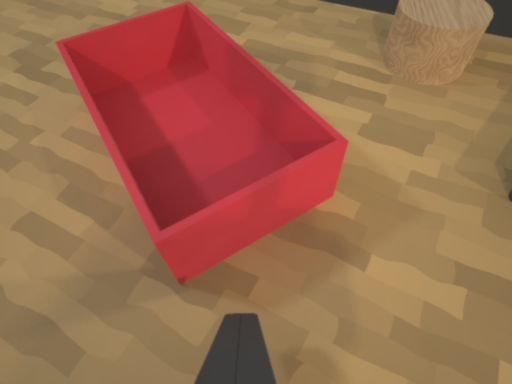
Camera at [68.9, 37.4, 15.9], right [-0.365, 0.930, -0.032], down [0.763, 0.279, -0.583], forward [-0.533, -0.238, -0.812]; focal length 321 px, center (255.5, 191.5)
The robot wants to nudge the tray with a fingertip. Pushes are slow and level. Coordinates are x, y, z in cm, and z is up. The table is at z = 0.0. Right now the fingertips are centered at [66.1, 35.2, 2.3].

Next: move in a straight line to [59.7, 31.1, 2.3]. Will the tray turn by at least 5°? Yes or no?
No
